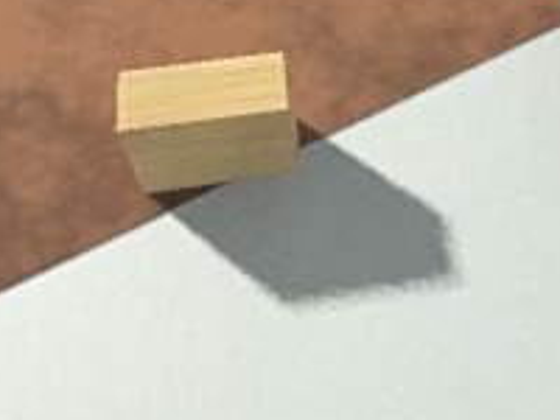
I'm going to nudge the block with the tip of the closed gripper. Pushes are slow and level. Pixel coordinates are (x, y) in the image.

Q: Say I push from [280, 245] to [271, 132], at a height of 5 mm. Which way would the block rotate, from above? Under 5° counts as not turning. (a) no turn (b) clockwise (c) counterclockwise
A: c
